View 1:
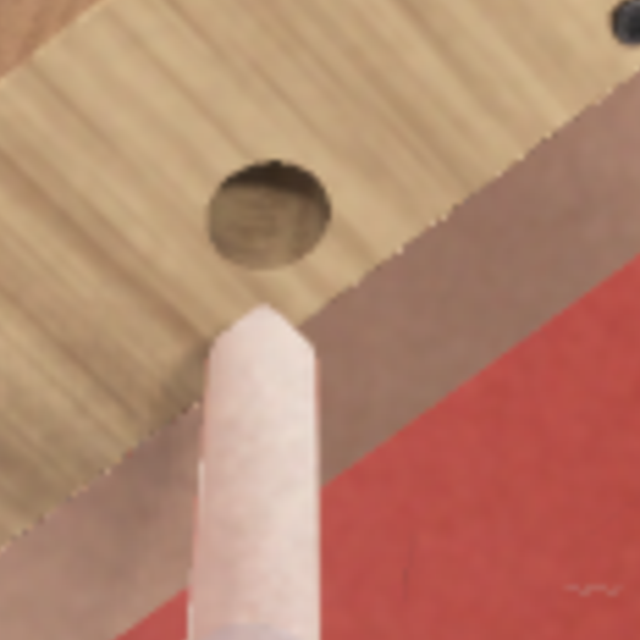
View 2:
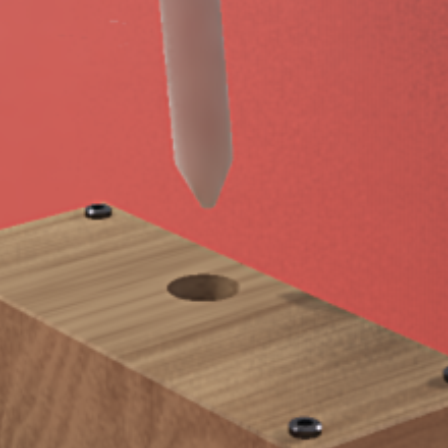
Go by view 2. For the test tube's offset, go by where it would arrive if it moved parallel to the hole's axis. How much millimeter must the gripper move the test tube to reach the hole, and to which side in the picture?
1 mm to the left
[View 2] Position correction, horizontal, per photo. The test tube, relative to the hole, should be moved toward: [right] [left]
Left
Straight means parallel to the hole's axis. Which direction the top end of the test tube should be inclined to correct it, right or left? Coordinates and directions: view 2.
It should be inclined to the right.
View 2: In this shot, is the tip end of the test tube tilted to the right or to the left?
It's tilted to the right.
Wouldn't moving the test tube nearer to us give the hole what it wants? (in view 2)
No
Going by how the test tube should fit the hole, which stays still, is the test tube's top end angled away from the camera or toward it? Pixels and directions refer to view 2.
The top end is angled 10 degrees toward the camera.
